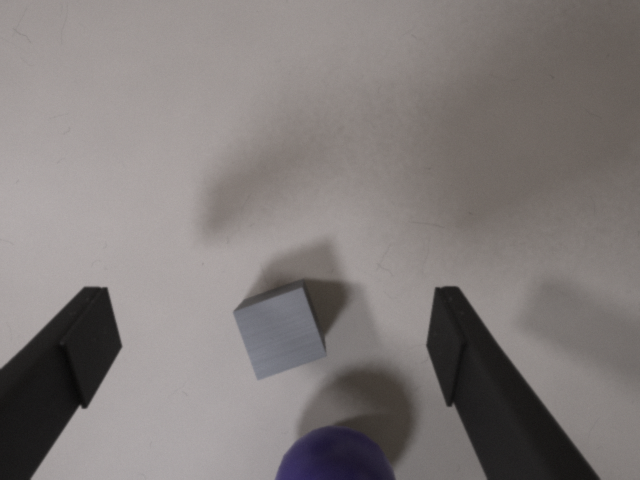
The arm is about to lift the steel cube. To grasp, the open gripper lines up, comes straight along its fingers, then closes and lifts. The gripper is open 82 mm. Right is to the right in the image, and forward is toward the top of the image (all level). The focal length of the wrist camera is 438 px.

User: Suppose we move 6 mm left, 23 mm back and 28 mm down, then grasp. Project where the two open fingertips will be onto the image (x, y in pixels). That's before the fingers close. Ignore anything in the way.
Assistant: [138, 370] and [388, 369]

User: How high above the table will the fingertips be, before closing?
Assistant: 18 mm

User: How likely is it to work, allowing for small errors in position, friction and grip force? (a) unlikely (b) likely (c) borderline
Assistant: c
